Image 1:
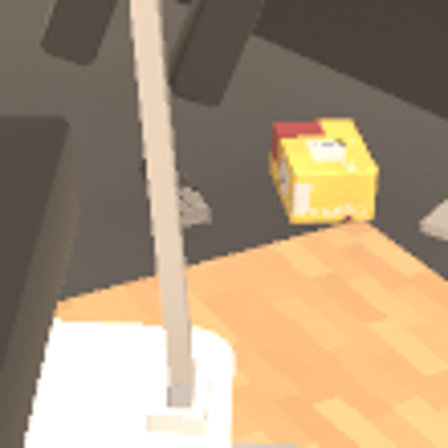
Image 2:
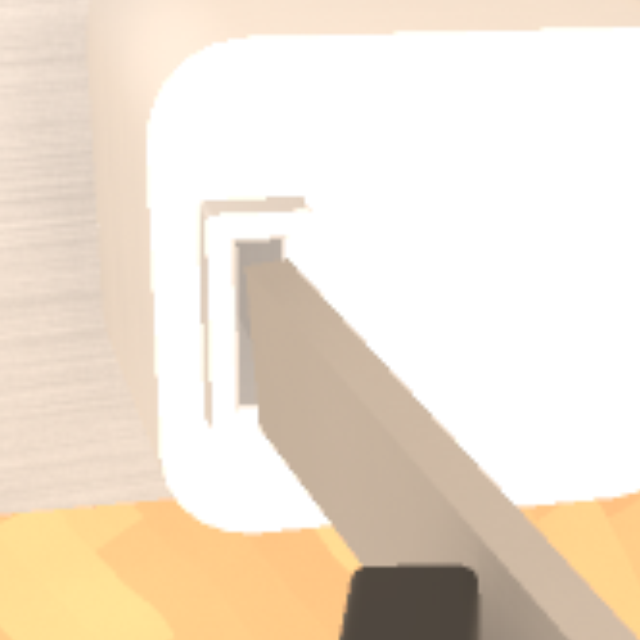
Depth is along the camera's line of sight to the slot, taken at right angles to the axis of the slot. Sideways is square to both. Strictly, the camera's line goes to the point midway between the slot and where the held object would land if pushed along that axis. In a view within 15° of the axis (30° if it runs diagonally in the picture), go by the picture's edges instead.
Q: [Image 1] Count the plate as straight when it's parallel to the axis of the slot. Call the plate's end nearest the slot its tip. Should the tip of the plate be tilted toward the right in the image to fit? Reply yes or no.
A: no
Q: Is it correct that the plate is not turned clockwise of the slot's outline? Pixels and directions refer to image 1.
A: Yes
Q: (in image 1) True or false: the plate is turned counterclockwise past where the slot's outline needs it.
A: True
